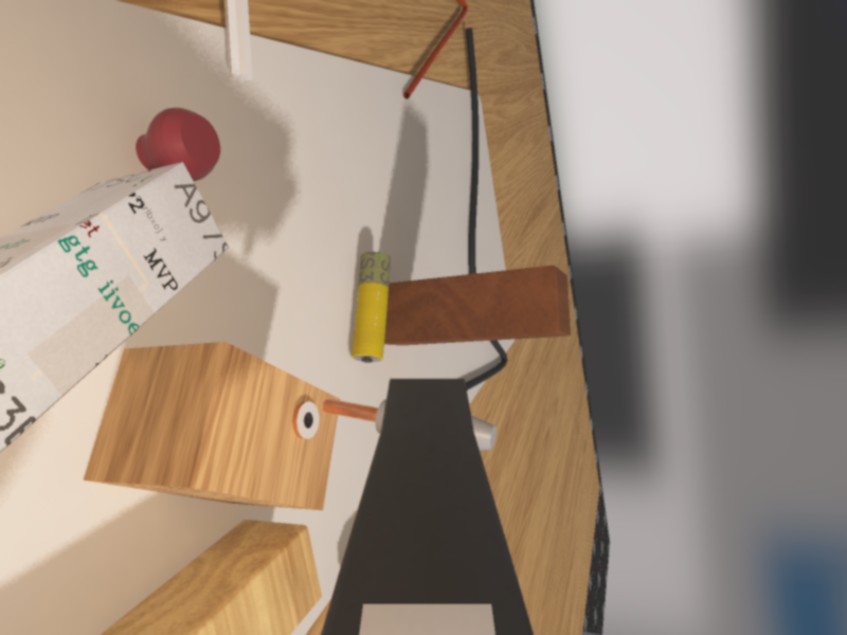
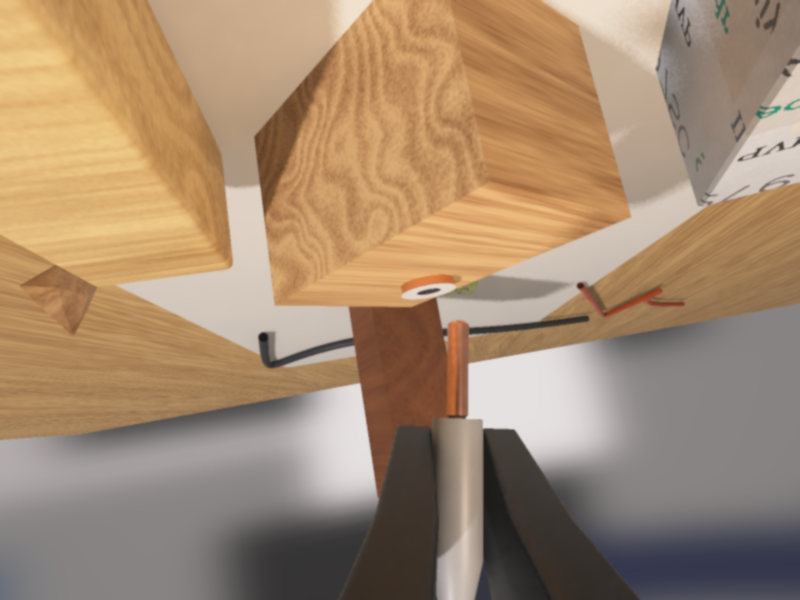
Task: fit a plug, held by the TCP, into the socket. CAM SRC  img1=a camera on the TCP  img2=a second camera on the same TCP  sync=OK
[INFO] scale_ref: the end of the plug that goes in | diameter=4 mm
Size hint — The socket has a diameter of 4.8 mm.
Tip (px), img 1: (324, 404)
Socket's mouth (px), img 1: (308, 420)
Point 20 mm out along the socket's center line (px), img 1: (369, 420)
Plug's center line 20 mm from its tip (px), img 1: (389, 417)
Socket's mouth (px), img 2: (428, 291)
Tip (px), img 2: (458, 321)
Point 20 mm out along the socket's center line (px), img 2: (448, 396)
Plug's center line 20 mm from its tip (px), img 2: (457, 429)
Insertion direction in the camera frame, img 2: [-0.17, -0.96, 0.21]
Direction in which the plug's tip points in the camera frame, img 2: [0.03, -0.98, 0.21]
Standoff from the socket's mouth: 6.6 mm
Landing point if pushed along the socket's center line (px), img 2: (451, 288)
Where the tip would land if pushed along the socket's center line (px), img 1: (305, 405)
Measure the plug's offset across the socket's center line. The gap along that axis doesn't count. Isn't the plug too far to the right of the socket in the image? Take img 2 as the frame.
Yes
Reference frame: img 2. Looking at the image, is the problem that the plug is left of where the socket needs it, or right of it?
It's right of it.
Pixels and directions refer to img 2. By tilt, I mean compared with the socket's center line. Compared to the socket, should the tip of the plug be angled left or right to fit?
Left.
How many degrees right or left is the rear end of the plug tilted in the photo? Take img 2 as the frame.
11° left.
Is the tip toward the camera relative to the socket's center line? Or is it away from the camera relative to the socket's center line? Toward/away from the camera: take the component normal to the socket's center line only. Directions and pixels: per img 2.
Away
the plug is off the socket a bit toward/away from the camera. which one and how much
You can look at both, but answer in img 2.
away, 1.0 mm
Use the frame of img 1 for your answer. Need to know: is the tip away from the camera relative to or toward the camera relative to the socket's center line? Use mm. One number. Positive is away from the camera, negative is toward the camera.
-1.6
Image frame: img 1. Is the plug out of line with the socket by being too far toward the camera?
Yes
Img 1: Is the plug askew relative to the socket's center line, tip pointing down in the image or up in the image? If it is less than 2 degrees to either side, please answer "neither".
Up
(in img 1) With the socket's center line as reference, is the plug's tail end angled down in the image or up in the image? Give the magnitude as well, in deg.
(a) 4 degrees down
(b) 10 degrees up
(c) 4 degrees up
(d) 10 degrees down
d
